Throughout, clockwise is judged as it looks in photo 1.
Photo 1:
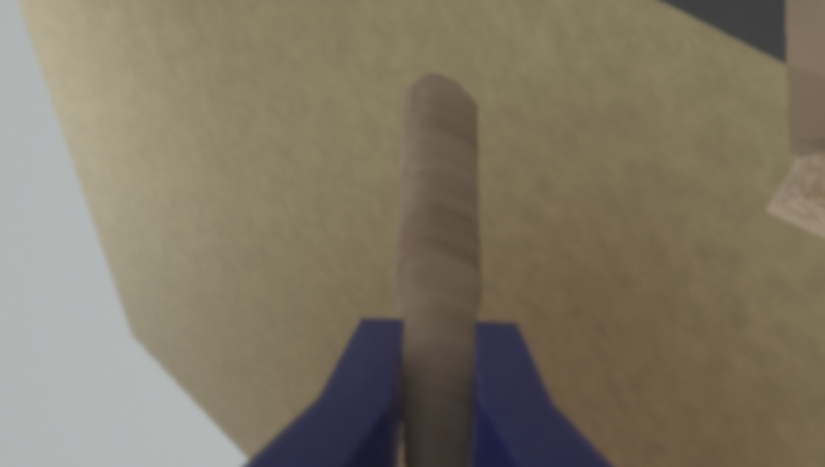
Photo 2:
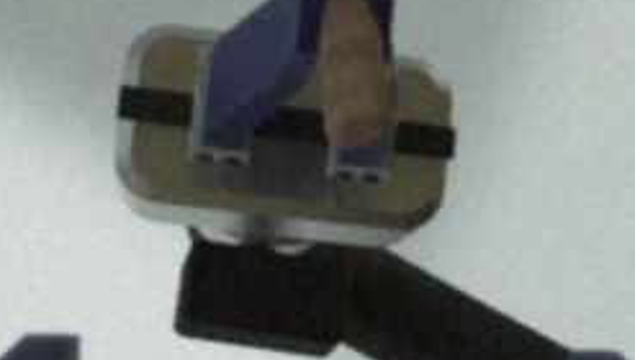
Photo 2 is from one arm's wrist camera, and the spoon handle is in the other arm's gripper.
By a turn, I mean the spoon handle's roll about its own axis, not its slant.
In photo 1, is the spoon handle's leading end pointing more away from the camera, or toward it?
Away

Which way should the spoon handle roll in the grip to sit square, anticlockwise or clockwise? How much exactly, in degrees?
Anticlockwise, 30.1°

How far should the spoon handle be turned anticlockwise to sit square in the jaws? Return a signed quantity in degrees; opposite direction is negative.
+30.1
